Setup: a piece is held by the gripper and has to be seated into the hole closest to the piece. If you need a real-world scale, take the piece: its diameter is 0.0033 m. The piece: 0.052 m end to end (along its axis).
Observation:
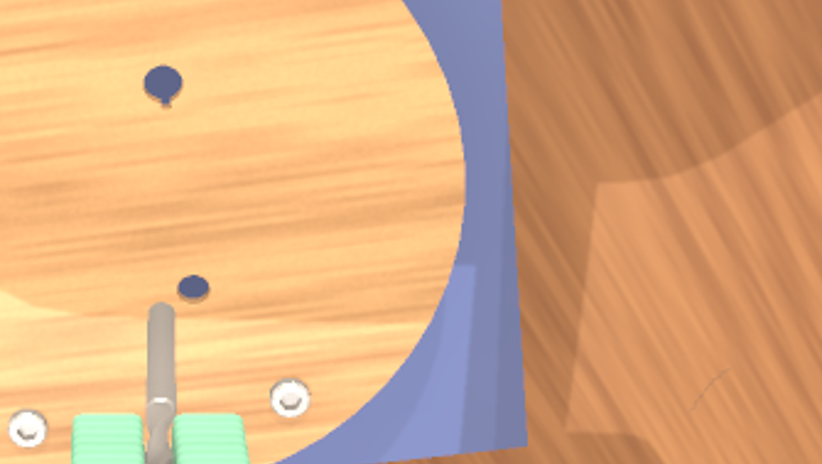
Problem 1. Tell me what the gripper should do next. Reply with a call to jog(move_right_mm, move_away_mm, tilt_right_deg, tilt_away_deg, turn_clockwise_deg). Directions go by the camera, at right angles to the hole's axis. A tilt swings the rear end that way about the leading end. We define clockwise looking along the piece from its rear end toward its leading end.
jog(3.9, 0.3, 0, 0, 0)
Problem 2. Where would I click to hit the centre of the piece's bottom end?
[161, 313]
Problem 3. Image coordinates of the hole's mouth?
[193, 290]
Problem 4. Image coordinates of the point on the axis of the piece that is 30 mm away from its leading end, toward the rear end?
[160, 445]
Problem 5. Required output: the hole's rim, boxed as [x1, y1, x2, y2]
[177, 275, 209, 304]
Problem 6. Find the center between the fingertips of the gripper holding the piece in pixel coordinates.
[157, 448]
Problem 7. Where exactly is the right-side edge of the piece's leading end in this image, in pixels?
[175, 312]
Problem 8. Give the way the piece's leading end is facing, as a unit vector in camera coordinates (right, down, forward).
[0.04, -0.40, 0.92]
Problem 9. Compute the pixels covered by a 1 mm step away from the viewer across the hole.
7.3
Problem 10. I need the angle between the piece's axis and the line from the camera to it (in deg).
27 degrees
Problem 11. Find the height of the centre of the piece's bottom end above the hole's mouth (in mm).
6.6 mm
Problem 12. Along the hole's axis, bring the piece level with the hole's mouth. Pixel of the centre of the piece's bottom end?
[161, 288]
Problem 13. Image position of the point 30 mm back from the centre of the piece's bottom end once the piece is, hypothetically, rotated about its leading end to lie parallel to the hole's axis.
[160, 445]
